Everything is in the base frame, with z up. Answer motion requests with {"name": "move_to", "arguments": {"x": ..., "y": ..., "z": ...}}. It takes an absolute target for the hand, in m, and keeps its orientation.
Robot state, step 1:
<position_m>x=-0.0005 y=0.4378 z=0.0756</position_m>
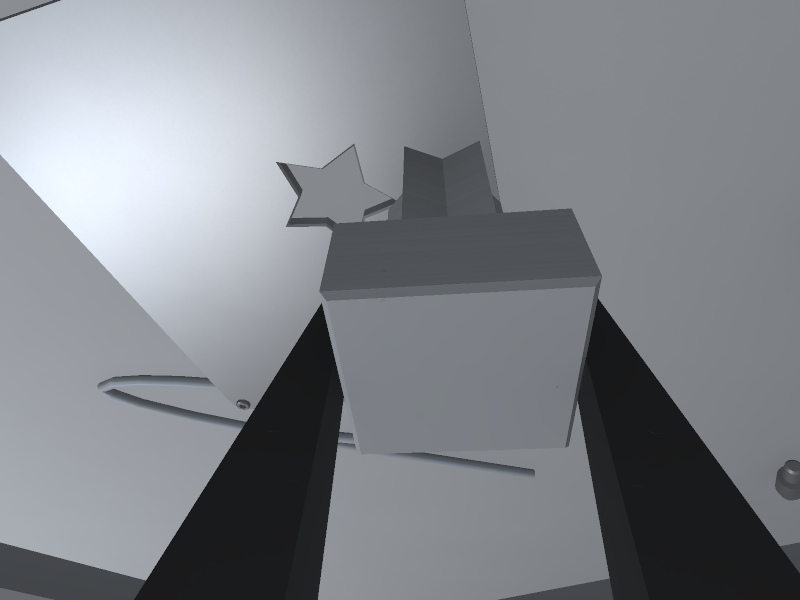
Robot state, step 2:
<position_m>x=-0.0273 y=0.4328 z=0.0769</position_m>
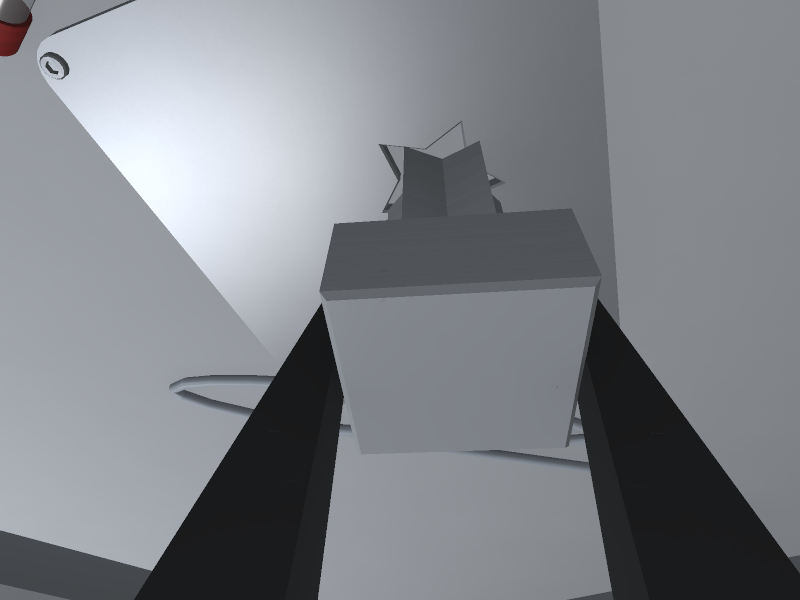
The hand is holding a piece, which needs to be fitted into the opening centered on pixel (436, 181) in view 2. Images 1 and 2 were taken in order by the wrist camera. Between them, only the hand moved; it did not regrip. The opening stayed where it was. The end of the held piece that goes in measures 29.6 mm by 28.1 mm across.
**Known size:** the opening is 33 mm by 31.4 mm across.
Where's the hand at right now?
x=-0.0273 y=0.4328 z=0.0769
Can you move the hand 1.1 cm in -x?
{"name": "move_to", "arguments": {"x": -0.0383, "y": 0.4328, "z": 0.0769}}
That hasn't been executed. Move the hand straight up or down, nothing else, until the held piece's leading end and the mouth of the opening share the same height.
{"name": "move_to", "arguments": {"x": -0.0273, "y": 0.4328, "z": 0.0719}}
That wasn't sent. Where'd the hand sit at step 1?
x=-0.0005 y=0.4378 z=0.0756
